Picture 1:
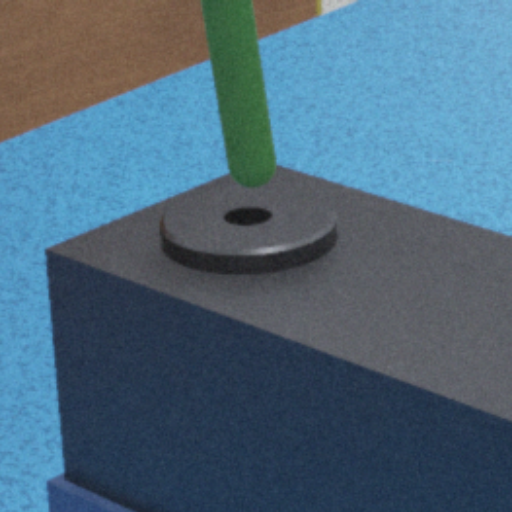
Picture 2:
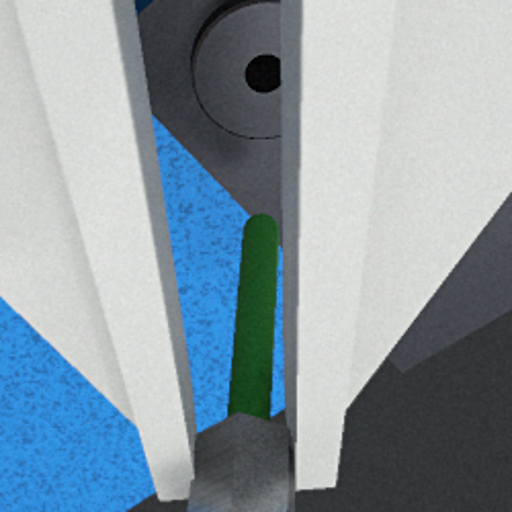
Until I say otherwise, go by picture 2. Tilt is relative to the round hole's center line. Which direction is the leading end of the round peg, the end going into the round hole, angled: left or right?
right
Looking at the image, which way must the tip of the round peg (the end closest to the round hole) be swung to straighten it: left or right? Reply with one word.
left
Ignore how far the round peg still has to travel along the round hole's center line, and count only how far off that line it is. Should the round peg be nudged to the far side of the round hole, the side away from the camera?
No
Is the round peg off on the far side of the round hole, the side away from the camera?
Yes
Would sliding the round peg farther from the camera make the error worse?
Yes
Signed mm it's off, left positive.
2.7 mm
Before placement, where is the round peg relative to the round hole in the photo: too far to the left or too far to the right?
It's too far to the left.
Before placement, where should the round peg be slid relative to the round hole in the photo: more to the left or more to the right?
It should be slid more to the right.
